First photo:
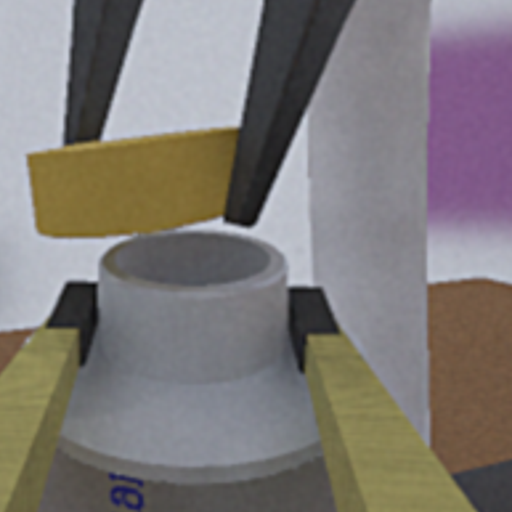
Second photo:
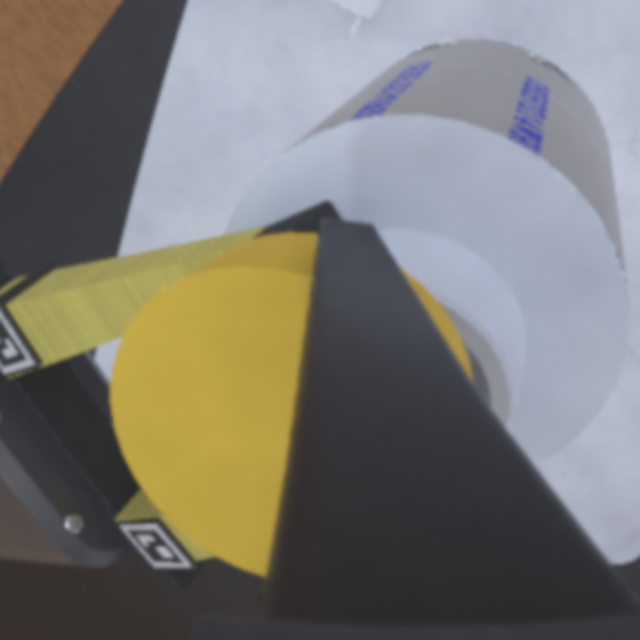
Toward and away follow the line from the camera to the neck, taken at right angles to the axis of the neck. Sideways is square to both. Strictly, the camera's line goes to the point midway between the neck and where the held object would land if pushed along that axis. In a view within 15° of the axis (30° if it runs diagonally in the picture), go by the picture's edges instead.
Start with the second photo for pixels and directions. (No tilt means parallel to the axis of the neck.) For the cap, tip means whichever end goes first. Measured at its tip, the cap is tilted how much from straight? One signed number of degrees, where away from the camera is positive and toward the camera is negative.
+9°
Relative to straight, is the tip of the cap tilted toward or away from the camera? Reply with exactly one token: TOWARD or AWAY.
AWAY
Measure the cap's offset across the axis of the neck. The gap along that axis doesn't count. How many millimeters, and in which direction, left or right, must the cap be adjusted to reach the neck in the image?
9.8 mm, right
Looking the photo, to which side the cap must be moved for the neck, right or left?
Right
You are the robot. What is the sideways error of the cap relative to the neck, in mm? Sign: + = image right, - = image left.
-9.8 mm
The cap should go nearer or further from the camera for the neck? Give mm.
Further, 3.9 mm.
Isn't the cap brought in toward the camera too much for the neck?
Yes
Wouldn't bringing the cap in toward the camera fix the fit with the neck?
No
